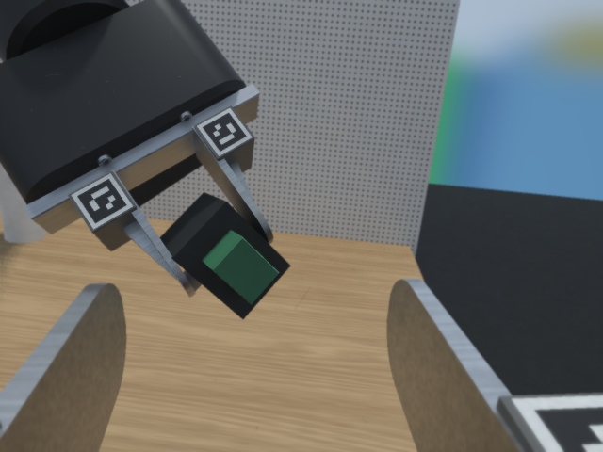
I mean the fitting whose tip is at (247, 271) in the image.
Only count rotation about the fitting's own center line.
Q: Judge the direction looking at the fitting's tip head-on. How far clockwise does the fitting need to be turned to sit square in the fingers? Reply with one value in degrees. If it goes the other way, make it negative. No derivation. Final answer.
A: 15
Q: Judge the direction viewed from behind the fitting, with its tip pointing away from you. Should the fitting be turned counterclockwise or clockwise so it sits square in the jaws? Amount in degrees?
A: counterclockwise, 15°
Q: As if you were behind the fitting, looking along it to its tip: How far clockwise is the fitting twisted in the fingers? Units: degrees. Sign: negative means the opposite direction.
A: 15
